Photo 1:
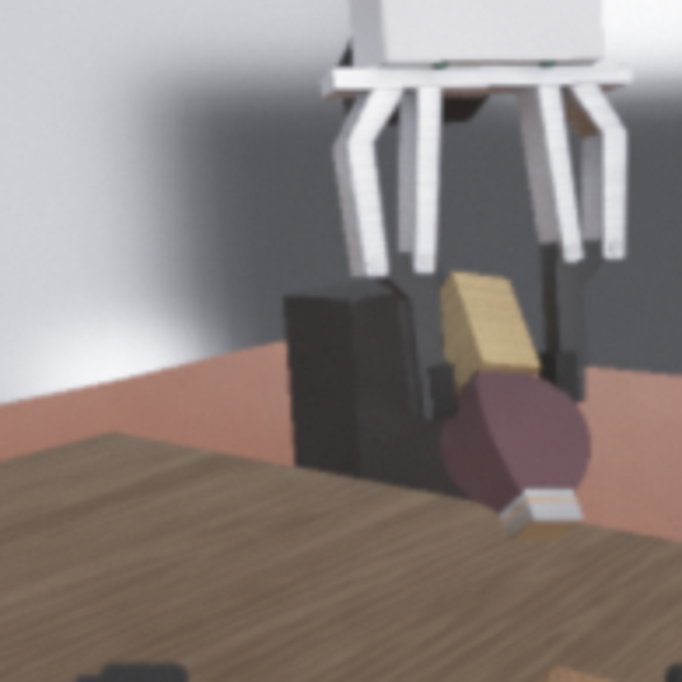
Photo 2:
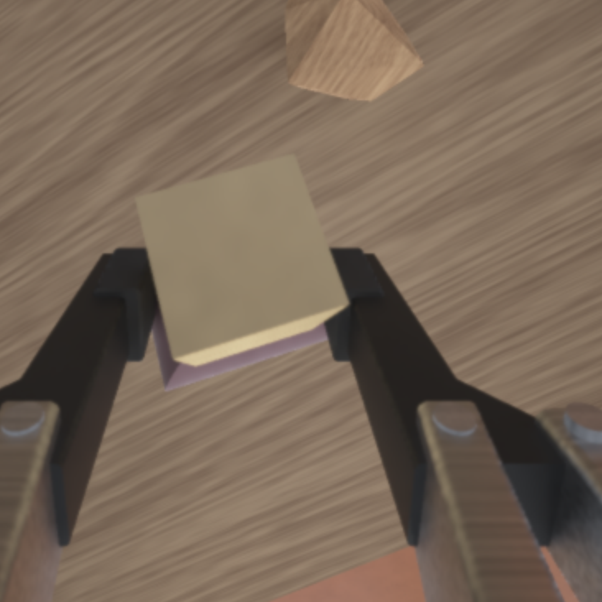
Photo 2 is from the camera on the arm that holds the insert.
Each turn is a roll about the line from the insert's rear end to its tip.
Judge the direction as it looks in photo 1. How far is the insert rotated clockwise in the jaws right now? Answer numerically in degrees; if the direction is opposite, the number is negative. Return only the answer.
17
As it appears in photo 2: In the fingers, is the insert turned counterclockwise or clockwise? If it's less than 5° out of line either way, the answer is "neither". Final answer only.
Counterclockwise
